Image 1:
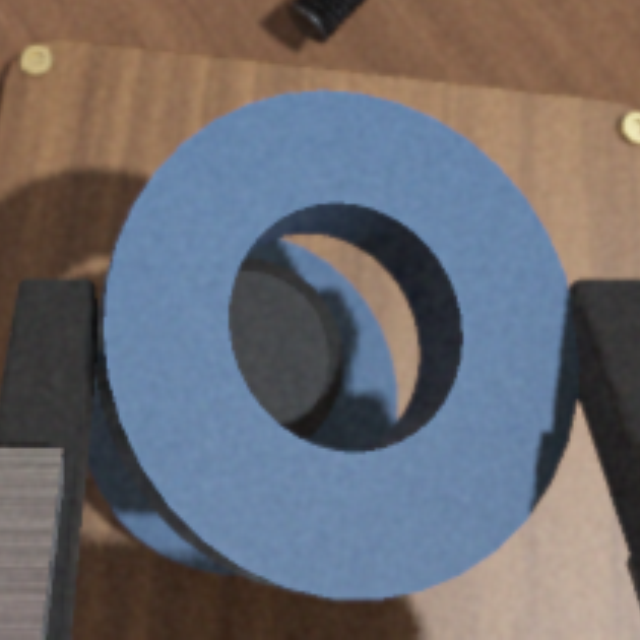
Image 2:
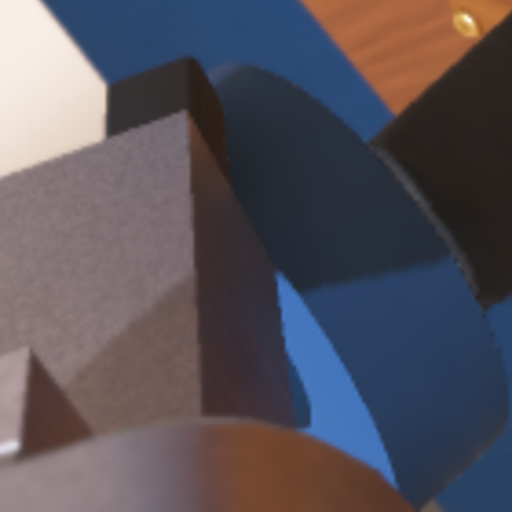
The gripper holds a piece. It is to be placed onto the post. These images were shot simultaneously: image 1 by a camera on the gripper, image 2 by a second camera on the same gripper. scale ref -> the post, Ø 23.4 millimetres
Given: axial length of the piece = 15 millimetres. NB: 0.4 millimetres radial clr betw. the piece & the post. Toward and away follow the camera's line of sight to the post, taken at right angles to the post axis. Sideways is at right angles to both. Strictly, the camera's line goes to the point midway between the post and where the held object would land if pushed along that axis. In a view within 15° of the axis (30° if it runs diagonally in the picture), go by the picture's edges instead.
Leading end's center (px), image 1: x=313, y=342
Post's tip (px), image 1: x=247, y=353
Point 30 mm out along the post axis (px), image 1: x=258, y=312
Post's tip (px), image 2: x=417, y=235
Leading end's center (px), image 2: x=339, y=250
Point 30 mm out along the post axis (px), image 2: x=231, y=415
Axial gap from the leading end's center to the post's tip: 9.7 mm
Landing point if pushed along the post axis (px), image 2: x=398, y=194
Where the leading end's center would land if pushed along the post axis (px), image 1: x=306, y=354
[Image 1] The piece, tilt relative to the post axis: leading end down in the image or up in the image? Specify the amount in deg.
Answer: 0°
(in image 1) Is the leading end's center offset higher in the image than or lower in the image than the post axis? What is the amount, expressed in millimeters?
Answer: 0.1 mm lower
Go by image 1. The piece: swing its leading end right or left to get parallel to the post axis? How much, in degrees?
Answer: 8° right
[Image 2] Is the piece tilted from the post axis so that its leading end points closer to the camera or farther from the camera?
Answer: Farther
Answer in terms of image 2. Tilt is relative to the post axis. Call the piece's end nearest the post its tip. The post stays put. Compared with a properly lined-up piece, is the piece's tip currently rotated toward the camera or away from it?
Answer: The tip is rotated 6° away from the camera.
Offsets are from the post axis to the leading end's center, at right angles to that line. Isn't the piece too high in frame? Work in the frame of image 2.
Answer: Yes
